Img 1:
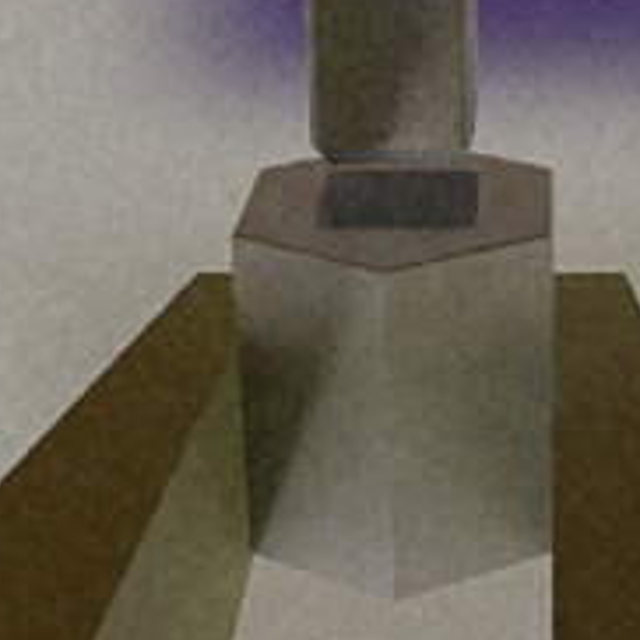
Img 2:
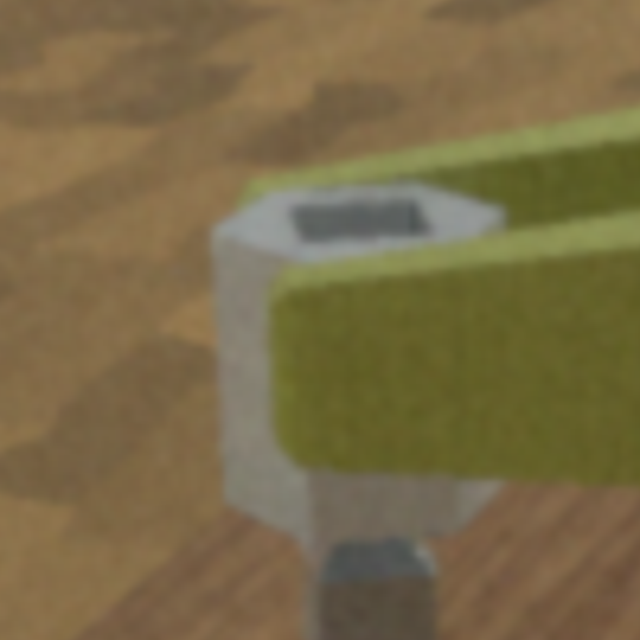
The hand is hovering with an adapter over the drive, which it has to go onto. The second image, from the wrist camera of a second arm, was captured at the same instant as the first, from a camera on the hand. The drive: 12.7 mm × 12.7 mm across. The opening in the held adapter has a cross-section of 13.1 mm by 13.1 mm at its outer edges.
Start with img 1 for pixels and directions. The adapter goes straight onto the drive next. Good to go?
Yes. It's lined up and straight, so slide it straight on.
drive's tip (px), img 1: (397, 144)
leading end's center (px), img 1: (399, 198)
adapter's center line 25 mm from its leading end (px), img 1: (407, 464)
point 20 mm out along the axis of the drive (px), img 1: (404, 364)
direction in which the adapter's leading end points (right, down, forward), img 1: [0.00, -0.95, -0.33]
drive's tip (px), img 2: (368, 536)
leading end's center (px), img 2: (366, 493)
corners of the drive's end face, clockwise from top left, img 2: (311, 520), (410, 513), (426, 552), (324, 560)
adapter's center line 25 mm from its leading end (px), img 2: (360, 260)
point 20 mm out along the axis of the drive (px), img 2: (363, 352)
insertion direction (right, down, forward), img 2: [0.03, 0.94, 0.34]
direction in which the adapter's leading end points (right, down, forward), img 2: [0.03, 0.94, 0.34]
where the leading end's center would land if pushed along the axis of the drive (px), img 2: (368, 536)
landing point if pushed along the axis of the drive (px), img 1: (397, 144)
